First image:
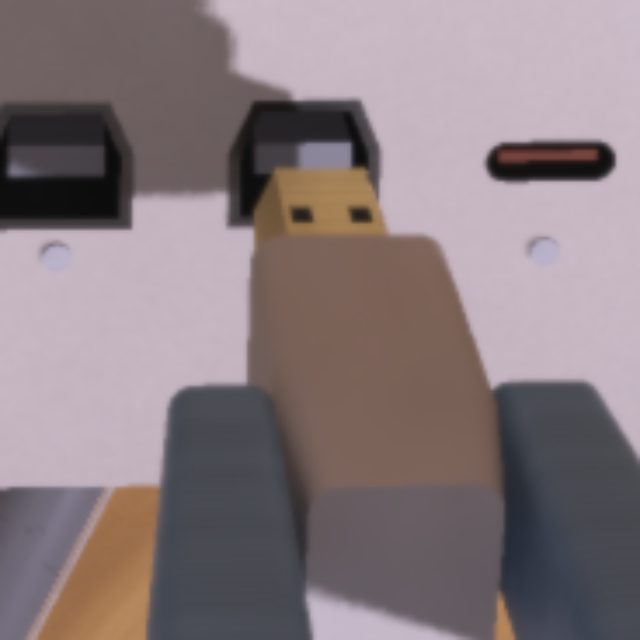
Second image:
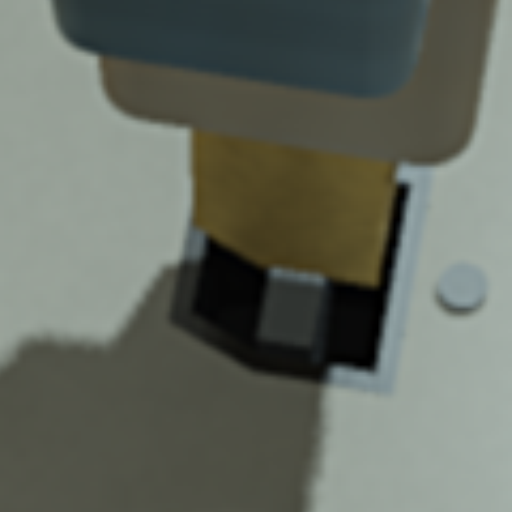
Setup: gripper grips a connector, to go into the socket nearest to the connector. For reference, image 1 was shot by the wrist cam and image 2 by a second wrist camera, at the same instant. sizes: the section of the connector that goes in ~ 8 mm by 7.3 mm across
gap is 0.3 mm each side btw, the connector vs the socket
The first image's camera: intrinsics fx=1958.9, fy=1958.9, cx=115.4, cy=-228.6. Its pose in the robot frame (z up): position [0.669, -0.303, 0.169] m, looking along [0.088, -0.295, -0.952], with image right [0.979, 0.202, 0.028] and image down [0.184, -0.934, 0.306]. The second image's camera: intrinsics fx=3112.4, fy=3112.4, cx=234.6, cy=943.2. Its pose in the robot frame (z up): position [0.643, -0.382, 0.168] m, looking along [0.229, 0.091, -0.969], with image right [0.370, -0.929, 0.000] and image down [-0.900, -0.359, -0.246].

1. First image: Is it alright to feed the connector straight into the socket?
Yes. It's lined up and straight, so push it straight in.

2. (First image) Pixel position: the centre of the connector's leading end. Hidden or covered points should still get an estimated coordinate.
[317, 218]

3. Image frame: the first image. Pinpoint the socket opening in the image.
[304, 164]

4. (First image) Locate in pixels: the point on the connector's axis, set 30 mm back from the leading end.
[393, 543]

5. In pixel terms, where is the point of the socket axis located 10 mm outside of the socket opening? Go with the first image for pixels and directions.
[323, 244]

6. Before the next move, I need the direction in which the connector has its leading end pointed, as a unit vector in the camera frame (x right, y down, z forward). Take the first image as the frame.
[-0.03, -0.31, 0.95]

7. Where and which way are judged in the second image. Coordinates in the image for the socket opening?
[298, 262]

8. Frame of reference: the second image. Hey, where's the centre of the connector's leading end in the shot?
[299, 178]

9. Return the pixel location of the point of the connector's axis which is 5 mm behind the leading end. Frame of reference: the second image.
[302, 112]

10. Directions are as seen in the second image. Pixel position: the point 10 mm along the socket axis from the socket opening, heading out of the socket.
[304, 139]

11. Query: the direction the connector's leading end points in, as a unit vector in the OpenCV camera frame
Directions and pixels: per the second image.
[0.00, 0.24, 0.97]

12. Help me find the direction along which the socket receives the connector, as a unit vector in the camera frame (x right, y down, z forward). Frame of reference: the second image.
[0.00, 0.25, 0.97]

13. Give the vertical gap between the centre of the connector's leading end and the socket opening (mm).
7.1 mm

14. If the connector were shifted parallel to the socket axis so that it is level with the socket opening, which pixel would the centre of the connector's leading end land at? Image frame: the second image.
[296, 263]

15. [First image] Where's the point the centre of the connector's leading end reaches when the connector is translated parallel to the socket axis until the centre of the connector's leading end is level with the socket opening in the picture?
[303, 162]
